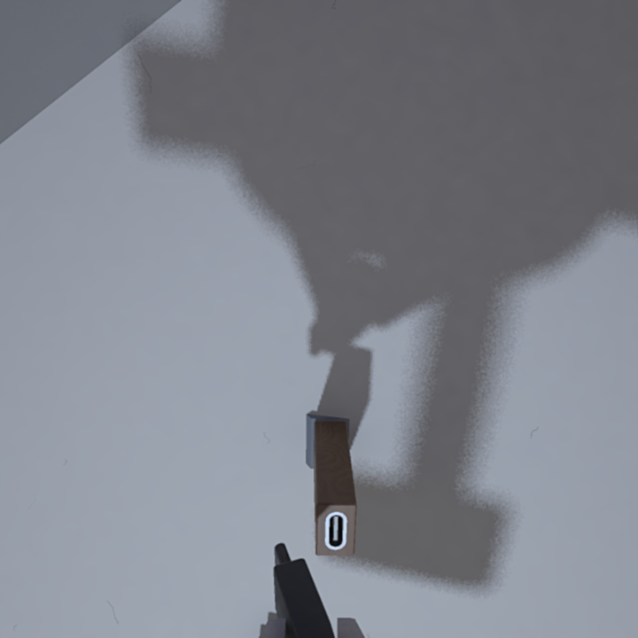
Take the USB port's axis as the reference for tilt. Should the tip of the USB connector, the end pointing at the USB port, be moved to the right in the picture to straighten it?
Yes

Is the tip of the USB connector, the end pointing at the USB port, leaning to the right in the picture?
No

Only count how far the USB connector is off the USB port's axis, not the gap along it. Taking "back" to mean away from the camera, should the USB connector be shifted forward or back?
back

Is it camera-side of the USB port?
Yes.

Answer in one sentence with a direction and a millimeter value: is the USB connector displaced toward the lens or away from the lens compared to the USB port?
It is displaced 0.6 mm toward the lens.

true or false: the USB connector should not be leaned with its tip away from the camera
false

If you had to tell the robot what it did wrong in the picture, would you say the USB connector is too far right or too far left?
I'd say it's too far left.

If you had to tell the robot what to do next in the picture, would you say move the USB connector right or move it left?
I'd say move it right.

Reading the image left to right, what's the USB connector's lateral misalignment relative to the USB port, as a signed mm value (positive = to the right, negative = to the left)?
-12.4 mm
